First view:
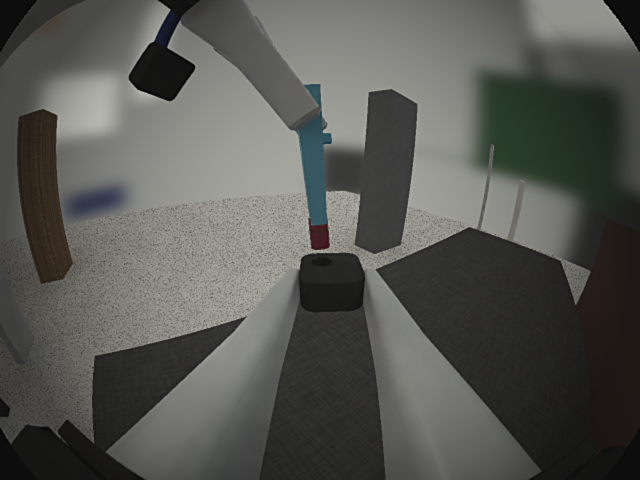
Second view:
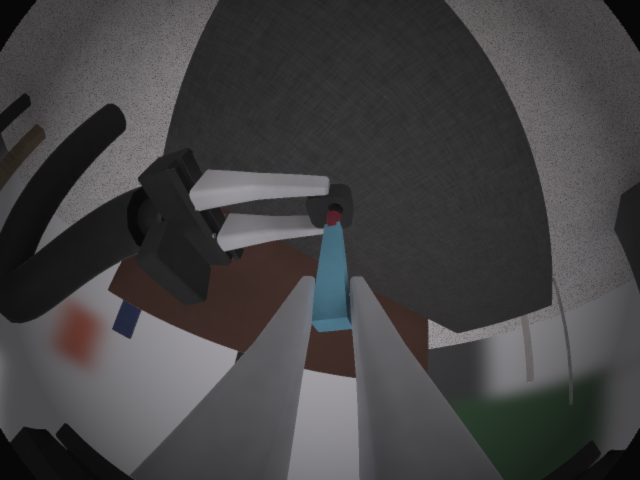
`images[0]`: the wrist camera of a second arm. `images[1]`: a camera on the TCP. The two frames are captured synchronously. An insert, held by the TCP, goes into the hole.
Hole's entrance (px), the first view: (322, 261)
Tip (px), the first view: (320, 247)
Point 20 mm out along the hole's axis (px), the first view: (321, 223)
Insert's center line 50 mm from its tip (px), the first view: (311, 147)
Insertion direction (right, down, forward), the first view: [0.02, 0.93, 0.36]
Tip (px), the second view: (333, 215)
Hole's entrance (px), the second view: (335, 209)
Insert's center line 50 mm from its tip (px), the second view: (333, 273)
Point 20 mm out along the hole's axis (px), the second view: (331, 229)
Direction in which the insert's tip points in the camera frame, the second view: [0.05, -0.69, 0.72]
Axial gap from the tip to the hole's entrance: 7.6 mm
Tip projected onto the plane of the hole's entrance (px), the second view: (335, 208)
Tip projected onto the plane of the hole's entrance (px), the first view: (320, 261)
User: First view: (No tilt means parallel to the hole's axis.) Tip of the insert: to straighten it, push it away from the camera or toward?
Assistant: Away
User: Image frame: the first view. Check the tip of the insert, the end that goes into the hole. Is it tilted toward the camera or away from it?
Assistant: Toward the camera
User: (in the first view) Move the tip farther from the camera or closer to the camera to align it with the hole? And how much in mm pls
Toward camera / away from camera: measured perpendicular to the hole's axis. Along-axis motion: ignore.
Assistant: 0.0 mm
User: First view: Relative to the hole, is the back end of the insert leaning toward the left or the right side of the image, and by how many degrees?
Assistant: Toward the left side, 4 degrees
